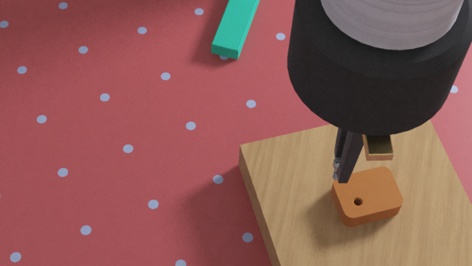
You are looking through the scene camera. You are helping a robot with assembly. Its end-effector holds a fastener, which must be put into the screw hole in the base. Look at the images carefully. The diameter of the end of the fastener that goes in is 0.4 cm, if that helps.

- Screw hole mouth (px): [357, 201]
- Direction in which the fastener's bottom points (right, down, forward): [-0.02, 0.54, 0.84]
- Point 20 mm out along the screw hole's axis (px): [362, 186]
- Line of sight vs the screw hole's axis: 29.5°
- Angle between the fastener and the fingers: 0.0°
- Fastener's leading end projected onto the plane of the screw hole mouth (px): [329, 201]
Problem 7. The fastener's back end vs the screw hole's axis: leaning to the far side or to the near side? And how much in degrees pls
Can't tell exactly from this view: probably between 23.0° to the near side and 21.0° to the far side. I'd look again from closer, or from another side.
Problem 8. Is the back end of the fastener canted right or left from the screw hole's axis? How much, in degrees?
Hard to tell from this view: somewhere between 30.0° left and 9.0° right. A closer look or another angle would help.
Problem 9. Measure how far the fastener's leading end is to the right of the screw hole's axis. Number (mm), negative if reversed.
-17.4
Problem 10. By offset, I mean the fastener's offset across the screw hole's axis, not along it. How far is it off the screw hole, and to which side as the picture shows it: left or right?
17.4 mm to the left
